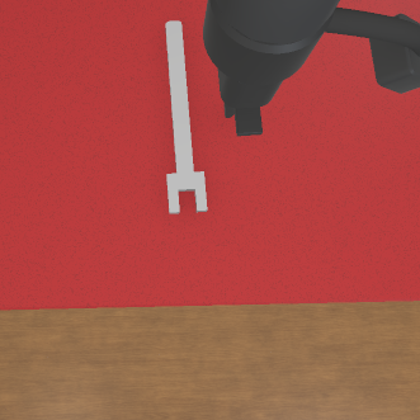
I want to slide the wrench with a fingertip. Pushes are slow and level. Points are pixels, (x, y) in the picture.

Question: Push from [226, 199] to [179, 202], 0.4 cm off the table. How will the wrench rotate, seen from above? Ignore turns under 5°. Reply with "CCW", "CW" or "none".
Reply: CW
